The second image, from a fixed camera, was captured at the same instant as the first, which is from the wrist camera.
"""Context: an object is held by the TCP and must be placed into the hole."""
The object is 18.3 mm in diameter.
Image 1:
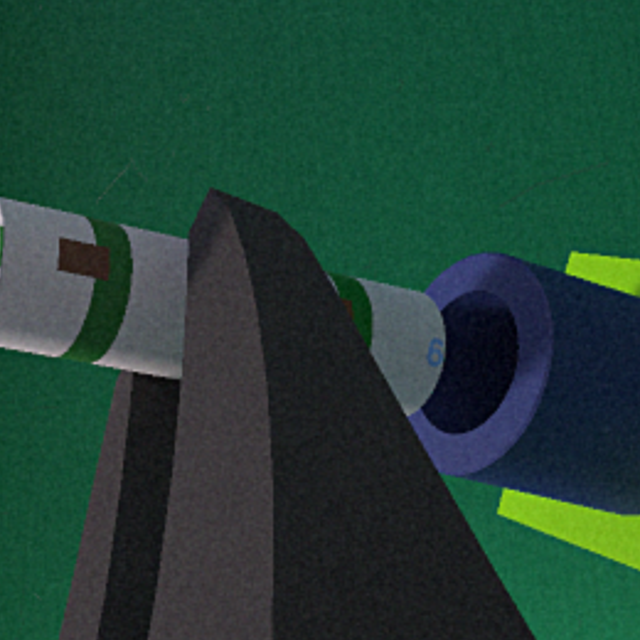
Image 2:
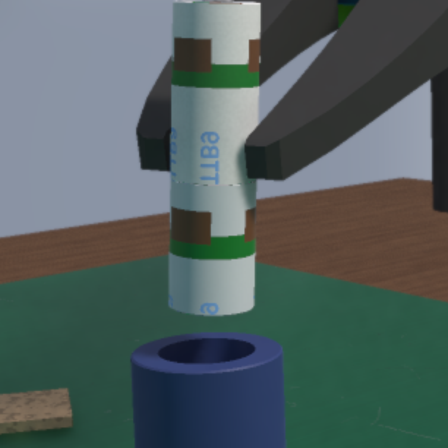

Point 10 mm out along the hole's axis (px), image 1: (409, 346)
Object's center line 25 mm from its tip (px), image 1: (252, 324)
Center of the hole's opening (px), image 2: (206, 350)
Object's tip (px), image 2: (211, 306)
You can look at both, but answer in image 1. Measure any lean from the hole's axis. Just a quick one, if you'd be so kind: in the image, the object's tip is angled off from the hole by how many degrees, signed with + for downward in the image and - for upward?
-3°
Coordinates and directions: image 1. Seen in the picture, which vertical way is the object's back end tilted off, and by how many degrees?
Down, 3°
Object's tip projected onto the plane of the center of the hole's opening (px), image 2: (213, 350)
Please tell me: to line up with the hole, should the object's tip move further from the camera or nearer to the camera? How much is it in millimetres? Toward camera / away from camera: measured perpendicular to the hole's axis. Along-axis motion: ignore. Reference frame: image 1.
0.6 mm nearer
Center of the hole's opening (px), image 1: (464, 361)
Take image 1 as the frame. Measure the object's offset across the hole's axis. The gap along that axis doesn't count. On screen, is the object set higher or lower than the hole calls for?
lower
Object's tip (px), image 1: (405, 355)
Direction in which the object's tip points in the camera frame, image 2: [-0.03, 0.99, 0.14]
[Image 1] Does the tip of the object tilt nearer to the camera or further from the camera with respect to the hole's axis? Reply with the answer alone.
Nearer
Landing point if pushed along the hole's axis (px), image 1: (459, 369)
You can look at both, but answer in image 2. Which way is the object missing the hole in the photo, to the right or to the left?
It's missing it to the right.
